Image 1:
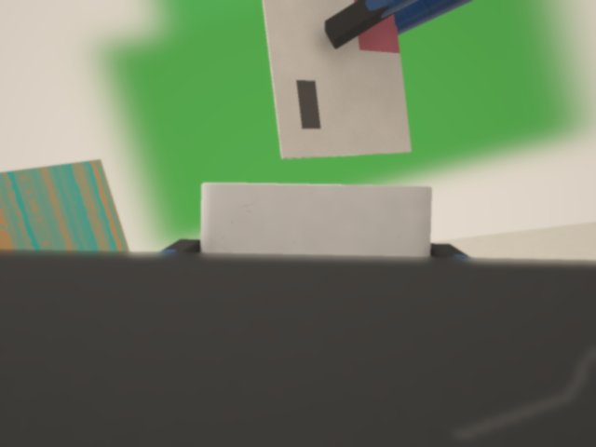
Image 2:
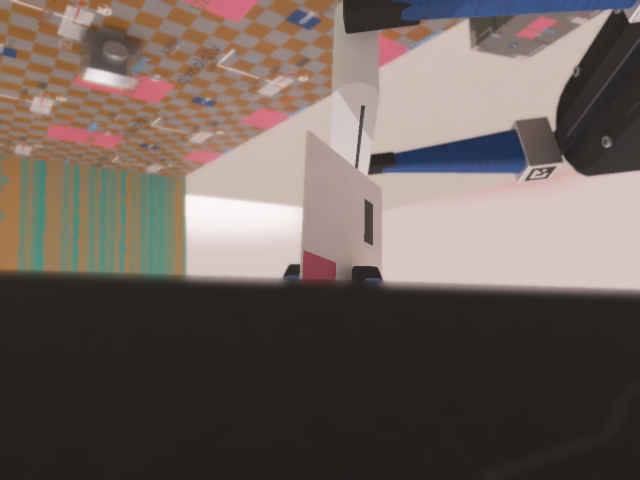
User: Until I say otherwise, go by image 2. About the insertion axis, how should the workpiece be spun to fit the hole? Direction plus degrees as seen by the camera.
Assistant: CW 30°
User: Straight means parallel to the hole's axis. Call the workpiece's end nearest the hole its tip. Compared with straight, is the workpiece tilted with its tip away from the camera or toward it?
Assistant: It's tilted with its tip toward the camera.
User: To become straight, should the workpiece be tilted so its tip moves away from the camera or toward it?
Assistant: It should be tilted so its tip moves away from the camera.
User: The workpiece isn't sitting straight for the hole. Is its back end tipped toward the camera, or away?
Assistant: Away
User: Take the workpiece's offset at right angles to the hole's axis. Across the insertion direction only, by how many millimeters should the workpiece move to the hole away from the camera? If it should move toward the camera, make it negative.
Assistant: +9.8 mm
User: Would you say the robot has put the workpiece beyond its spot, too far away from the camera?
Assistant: No
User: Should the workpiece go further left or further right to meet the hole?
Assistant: right
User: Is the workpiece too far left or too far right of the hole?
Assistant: left
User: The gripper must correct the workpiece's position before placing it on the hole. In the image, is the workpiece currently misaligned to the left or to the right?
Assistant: To the left
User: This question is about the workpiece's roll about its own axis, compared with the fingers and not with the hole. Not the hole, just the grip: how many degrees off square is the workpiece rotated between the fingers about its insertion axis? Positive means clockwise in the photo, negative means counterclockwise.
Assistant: -30°
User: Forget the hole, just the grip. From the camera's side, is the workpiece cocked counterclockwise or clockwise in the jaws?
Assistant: counterclockwise
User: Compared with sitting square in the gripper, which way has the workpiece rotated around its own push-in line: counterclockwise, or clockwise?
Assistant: It has rotated counterclockwise, by 30 degrees.
